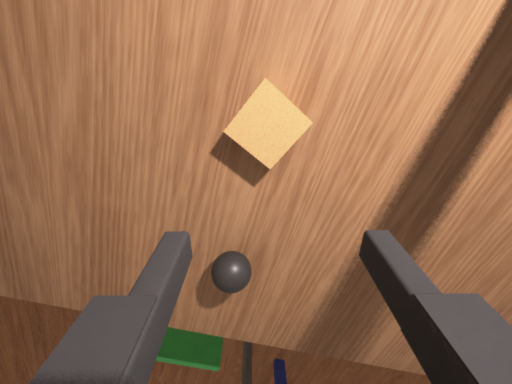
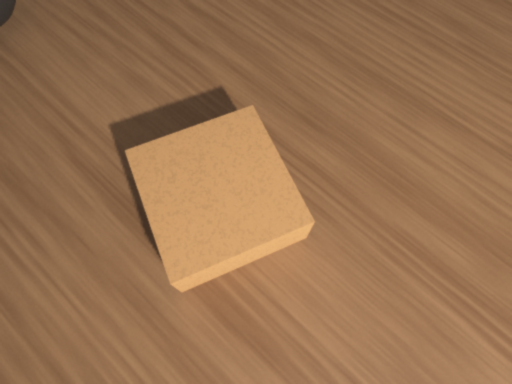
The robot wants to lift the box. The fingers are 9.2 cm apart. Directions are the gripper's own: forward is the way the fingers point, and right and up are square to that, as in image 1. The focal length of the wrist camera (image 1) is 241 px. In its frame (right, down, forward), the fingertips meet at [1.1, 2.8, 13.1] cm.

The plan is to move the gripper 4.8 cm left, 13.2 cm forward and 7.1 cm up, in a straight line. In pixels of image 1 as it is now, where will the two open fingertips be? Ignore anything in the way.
[164, 91] and [264, 90]

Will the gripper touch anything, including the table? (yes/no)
no

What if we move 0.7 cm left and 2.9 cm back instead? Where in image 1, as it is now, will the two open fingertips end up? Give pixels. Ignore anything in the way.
[158, 287] and [371, 286]

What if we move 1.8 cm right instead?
[223, 244] and [393, 243]

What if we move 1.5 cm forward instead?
[197, 228] and [350, 227]

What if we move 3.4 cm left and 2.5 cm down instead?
[139, 280] and [295, 279]

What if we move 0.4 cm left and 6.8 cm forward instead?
[206, 191] and [321, 190]

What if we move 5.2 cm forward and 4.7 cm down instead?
[213, 251] and [325, 250]

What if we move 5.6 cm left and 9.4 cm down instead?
[128, 352] and [257, 351]

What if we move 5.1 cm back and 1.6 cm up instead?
[146, 305] and [432, 304]
